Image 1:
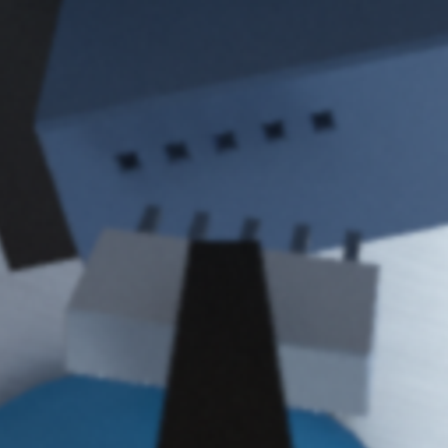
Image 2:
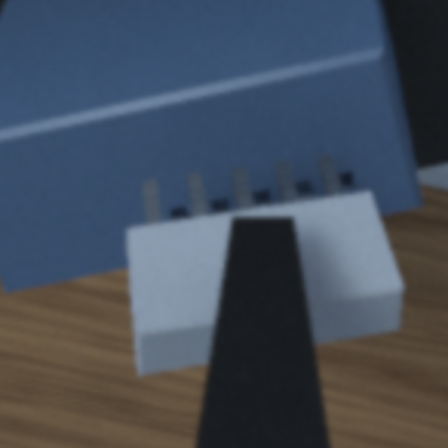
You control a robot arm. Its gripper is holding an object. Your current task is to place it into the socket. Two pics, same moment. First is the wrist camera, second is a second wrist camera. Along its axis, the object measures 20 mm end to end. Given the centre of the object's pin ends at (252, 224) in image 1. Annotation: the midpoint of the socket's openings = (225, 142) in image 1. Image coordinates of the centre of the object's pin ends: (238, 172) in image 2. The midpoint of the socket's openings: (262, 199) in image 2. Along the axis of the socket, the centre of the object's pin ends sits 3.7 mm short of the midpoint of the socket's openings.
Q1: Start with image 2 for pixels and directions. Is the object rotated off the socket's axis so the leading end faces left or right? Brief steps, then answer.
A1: Leading end at (238, 172)
10 mm back along its center line: (254, 246)
If it were straight, that would be at (236, 238)
The difference has a component of 18.1 px right
At about 9.45 px/mm, that's 18.1 / 9.45 = 1.9 mm
Its back end leans asin(1.9 / 10) = 11° that way, so its leading end points left
Final answer: Left

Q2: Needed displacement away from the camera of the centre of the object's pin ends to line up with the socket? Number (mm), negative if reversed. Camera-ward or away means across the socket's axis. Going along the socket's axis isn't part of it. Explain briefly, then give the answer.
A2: Image 2: leading end at (238, 172), socket at (262, 199)
Image 1: leading end at (252, 224), socket at (225, 142)
Let g be the gap along the axis, d the offset away from image 2's camera, and s the offset to the right in image 2
s ≈ -2.9 mm
In image 2 it looks -2.8 mm out along the axis: 0.65 g + 0.76 d + 0.01 s = -2.8
In image 1 it looks 7.7 mm out along the axis: 0.61 g - 0.79 d - 0.01 s = 7.7
Solving: g = 3.7 mm, d = -6.8 mm
Final answer: 6.8

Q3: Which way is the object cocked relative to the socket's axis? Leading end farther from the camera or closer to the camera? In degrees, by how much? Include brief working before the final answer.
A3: Leading end at (238, 172)
10 mm back along its center line: (254, 246)
If it were straight, that would be at (236, 238)
The difference has a component of 9.7 px farther from the camera
At about 7.84 px/mm, that's 9.7 / 7.84 = 1.2 mm
Its back end leans asin(1.2 / 10) = 7° that way, so its leading end points closer to the camera
Final answer: Closer, 7 degrees

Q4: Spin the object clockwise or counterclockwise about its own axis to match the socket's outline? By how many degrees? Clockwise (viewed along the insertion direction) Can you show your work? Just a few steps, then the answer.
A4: Across its leading end, its midline runs from (142, 186) to (330, 159)
Matched to the socket, that would run from (146, 203) to (329, 142)
So it's rolled about 14° clockwise
Final answer: Counterclockwise, 14 degrees

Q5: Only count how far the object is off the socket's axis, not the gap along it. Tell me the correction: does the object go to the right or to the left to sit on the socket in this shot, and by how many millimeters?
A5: To the right, 2.9 millimeters

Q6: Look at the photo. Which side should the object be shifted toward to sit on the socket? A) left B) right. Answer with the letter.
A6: B

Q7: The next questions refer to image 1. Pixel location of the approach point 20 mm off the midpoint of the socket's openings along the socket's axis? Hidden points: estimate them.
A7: (225, 295)

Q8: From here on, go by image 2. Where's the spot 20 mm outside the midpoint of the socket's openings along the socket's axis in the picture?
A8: (262, 341)

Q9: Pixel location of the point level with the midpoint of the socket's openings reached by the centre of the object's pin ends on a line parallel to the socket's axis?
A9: (239, 150)

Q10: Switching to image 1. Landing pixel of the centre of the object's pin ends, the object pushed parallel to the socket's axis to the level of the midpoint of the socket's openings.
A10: (251, 199)

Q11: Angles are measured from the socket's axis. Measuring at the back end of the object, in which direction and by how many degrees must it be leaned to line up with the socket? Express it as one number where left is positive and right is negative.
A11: -11°

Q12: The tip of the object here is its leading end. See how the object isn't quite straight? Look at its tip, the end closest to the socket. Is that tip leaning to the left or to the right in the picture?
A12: Right

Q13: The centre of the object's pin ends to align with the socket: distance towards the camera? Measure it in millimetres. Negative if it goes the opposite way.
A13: 6.9

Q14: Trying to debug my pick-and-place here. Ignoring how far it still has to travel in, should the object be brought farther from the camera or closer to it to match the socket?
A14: Closer
